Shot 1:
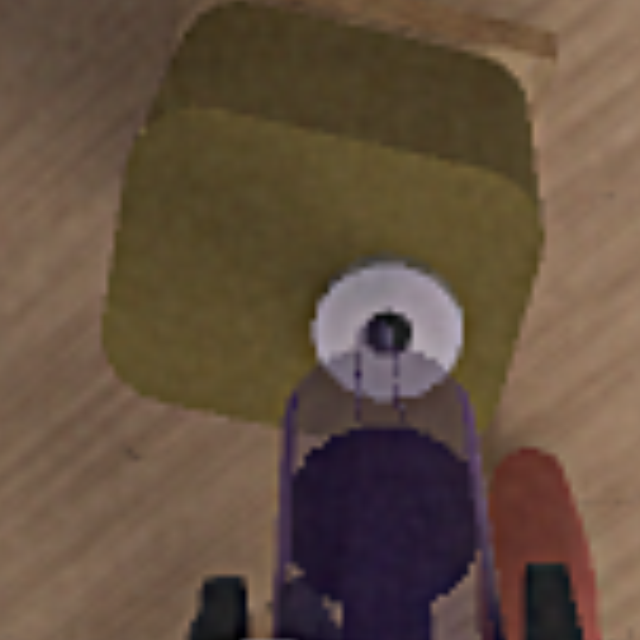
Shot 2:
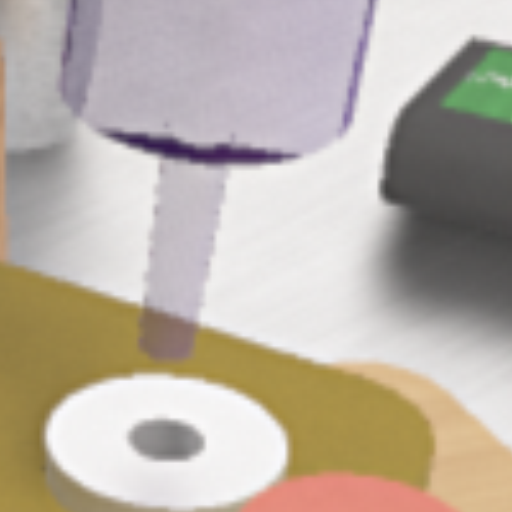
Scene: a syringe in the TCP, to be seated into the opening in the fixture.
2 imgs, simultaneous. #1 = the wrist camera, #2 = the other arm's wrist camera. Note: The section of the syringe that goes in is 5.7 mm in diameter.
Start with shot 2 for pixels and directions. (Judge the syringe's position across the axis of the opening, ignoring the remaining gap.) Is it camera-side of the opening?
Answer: No.
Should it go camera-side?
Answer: Yes.
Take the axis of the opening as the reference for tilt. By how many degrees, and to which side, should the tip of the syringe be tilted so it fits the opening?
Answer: 3° to the right
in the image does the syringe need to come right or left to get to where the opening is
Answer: right
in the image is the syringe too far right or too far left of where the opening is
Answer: too far left
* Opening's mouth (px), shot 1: (388, 333)
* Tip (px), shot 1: (374, 336)
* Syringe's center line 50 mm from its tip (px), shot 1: (384, 558)
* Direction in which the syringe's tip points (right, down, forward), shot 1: [-0.03, -0.51, 0.86]
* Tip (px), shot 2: (165, 347)
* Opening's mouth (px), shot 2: (165, 439)
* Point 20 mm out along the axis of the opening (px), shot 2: (184, 236)
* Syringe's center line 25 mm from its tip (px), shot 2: (206, 86)
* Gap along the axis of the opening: 7 mm
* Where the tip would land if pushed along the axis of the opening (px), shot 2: (159, 416)
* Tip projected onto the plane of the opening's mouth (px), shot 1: (377, 311)
